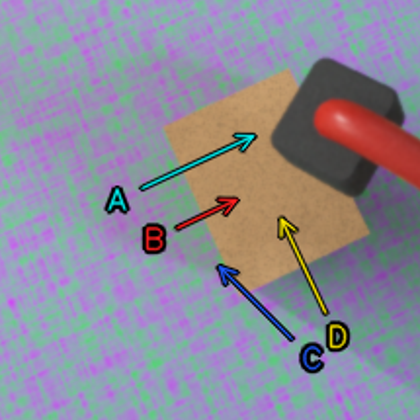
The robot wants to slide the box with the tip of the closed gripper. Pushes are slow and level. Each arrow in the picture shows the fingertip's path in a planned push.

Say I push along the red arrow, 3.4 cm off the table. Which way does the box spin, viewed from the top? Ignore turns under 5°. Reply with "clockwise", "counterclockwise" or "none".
none
